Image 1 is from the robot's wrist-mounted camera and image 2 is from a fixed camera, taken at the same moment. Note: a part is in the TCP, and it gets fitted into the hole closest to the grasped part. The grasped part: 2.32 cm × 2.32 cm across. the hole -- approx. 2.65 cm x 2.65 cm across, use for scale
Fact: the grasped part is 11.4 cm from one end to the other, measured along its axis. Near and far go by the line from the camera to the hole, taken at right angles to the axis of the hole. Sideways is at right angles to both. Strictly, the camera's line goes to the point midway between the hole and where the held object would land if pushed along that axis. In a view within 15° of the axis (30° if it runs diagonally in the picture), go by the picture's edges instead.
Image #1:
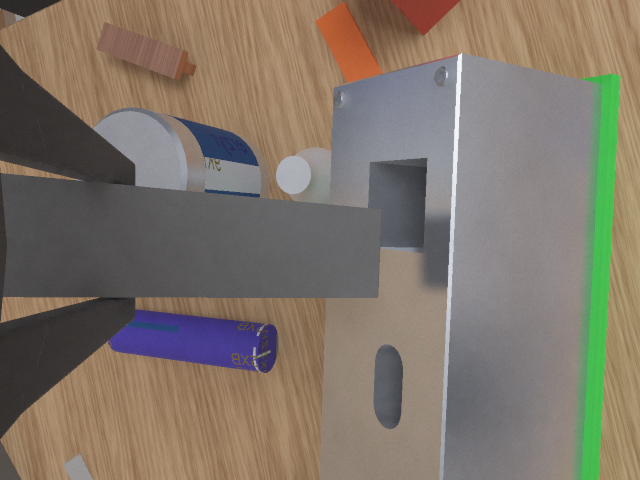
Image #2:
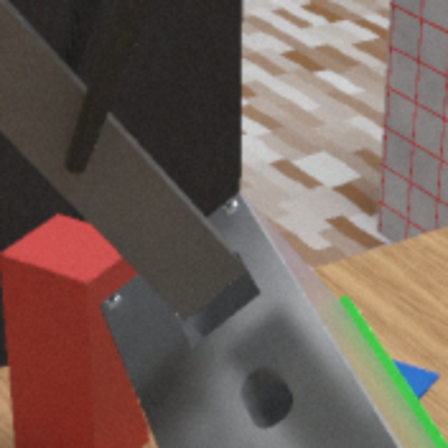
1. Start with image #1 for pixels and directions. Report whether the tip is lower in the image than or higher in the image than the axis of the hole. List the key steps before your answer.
Tip at [356, 253], hole at [395, 205]
Gap along the axis ≈ 16.4 mm
Pushed straight in, it lands at [401, 252]
Its miss has a component of 47.6 px down in the image
Scale that way ≈ 3.42 px/mm
Offset = 47.6 / 3.42 = 13.9 mm
Answer: lower

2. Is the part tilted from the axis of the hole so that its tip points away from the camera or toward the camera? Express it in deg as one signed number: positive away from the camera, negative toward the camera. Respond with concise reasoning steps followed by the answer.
If it were straight, the part would be seen about 54° from end-on
It's seen about 54° from end-on
Its tail end leans 54 - 54 = 0°
Answer: 0

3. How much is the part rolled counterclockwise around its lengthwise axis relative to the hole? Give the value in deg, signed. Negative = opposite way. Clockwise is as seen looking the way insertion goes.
+3

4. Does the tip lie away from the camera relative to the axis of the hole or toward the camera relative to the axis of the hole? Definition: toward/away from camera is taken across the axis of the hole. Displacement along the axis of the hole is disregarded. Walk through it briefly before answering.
Image #1: tip at [356, 253], hole at [395, 205]
Image #2: tip at [205, 279], hole at [214, 298]
Let g be the gap along the axis, d the offset away from image #1's camera, and s the offset downward in image #1
s ≈ 13.9 mm
In image #1 it looks 10.0 mm out along the axis: 0.78 g + 0.63 d - 0.03 s = 10.0
In image #2 it looks 1.8 mm across the axis (right is positive): -0.99 d - 0.13 s = 1.8
Solving: g = 16.3 mm, d = -3.6 mm
Answer: toward

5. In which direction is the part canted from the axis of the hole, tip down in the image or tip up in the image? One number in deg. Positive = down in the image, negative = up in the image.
+2
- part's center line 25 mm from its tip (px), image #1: [276, 249]
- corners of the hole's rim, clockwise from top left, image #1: [369, 162], [427, 157], [423, 253], [366, 247]
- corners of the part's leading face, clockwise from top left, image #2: [167, 287], [223, 240], [244, 272], [187, 320]
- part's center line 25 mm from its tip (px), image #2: [153, 224]
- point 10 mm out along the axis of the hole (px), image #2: [195, 278]
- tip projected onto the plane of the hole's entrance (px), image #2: [237, 313]
